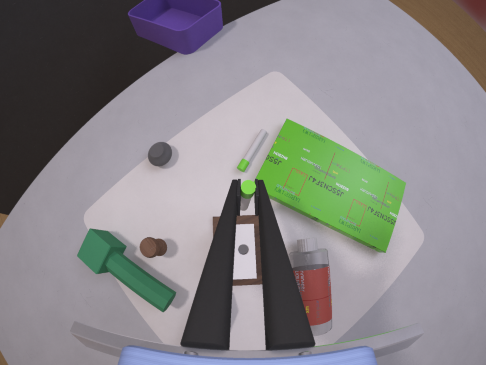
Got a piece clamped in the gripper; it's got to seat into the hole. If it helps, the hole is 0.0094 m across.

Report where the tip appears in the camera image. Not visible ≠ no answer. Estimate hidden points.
[243, 206]
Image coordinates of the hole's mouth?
[243, 249]
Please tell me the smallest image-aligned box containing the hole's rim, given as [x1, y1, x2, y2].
[238, 244, 248, 254]
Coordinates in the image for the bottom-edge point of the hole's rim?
[243, 254]
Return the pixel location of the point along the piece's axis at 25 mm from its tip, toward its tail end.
[245, 199]
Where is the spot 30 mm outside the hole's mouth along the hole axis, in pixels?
[243, 250]
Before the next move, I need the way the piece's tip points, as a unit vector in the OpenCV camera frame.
[-0.08, 0.33, 0.94]
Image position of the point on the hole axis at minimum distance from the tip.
[243, 250]
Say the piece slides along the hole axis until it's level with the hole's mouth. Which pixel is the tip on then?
[243, 208]
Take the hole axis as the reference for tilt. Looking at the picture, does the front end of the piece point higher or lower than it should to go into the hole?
lower
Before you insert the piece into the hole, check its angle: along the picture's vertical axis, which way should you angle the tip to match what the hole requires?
Up
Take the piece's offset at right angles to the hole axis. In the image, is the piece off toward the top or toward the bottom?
Top
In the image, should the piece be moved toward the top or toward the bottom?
Bottom
